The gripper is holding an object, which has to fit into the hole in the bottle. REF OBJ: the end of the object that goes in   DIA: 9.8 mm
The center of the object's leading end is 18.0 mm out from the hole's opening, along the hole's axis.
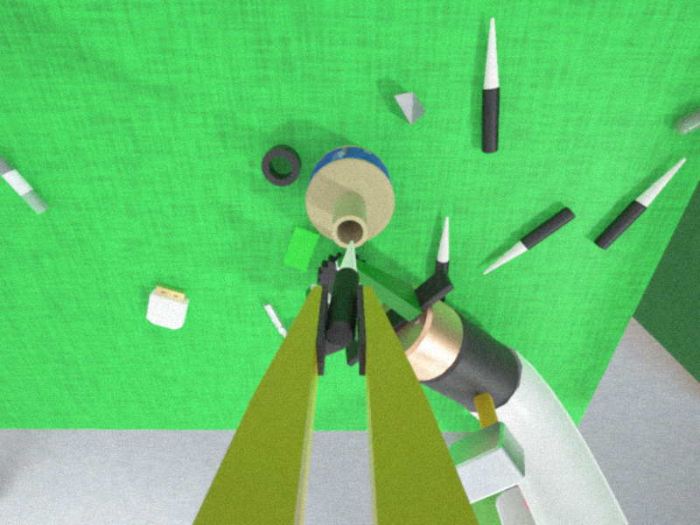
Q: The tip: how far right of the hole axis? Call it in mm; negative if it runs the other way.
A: 1
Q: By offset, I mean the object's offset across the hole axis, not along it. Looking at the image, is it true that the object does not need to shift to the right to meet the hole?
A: Yes
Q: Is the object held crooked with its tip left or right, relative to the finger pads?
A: right
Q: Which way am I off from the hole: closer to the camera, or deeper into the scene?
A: Closer to the camera.
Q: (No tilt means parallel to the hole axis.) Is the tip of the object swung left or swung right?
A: It's swung right.
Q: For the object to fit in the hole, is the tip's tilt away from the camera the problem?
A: Yes
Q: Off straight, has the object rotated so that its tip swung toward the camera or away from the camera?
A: Away from the camera
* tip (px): [351, 242]
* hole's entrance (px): [349, 232]
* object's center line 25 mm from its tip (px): [349, 262]
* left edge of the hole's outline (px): [336, 232]
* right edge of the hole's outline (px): [363, 232]
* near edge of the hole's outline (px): [349, 220]
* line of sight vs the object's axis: 24.4°
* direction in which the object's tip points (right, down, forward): [0.06, -0.47, 0.88]
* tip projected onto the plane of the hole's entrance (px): [351, 228]
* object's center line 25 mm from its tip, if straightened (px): [351, 264]
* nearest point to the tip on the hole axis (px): [349, 246]
